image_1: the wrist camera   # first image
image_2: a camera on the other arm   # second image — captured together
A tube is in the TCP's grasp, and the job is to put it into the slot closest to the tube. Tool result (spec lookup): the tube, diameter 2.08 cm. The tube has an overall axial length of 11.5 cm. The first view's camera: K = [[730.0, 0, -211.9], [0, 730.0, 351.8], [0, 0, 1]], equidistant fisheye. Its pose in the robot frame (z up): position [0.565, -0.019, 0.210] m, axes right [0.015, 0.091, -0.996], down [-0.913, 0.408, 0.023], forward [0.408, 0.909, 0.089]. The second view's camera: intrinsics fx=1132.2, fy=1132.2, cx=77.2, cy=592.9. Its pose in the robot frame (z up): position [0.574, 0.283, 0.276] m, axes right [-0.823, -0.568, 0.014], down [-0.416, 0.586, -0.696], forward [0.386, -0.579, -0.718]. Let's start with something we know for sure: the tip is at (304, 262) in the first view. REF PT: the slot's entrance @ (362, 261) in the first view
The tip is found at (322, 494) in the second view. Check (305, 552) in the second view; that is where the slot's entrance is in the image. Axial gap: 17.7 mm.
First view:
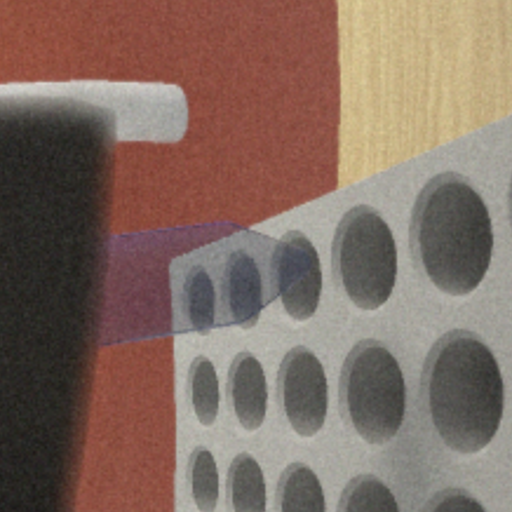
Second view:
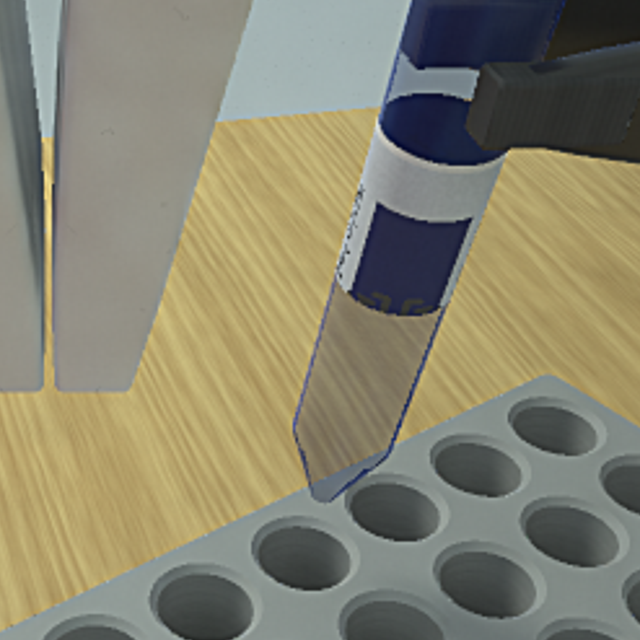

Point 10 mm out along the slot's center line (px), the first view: (329, 260)
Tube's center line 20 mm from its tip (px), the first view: (227, 273)
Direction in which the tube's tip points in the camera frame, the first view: [0.98, -0.15, -0.12]
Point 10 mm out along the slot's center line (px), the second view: (312, 520)
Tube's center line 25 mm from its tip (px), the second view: (350, 411)
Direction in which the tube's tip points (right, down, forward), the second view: [-0.05, 0.60, 0.80]
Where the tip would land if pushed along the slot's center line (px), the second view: (309, 552)
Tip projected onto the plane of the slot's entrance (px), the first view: (364, 264)
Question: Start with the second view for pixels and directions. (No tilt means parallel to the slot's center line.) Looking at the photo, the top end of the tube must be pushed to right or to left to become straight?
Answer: left
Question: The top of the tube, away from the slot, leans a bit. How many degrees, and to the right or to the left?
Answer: 4° to the right
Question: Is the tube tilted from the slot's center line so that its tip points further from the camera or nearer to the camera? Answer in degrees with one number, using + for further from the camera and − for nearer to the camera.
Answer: 6
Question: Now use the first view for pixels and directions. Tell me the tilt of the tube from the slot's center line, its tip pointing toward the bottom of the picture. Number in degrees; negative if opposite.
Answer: -7
